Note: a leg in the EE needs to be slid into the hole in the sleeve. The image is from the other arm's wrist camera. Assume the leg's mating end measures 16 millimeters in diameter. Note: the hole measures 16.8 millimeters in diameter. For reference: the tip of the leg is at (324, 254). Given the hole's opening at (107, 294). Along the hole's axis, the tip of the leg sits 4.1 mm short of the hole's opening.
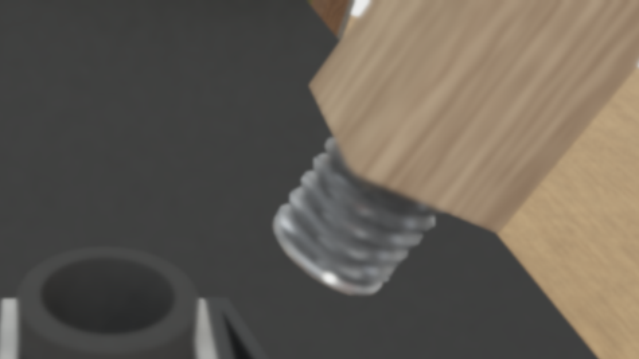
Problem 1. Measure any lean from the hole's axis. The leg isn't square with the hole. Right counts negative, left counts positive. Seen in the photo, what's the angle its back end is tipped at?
-25°
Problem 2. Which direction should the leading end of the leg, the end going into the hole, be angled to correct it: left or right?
right
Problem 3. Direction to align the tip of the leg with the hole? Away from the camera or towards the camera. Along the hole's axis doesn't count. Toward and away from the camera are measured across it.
towards
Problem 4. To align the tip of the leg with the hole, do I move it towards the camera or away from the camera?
towards
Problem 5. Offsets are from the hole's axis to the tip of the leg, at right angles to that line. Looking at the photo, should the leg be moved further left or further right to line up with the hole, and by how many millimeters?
Further left, 25.9 mm
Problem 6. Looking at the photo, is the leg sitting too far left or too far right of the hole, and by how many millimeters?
Too far right, 25.9 mm
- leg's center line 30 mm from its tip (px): (486, 45)
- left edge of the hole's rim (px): (41, 287)
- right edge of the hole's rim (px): (175, 301)
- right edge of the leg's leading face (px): (374, 281)
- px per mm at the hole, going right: 8.0
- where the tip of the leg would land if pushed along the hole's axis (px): (319, 282)
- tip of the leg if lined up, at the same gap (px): (108, 266)
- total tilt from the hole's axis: 25°
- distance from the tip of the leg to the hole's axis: 27.0 mm
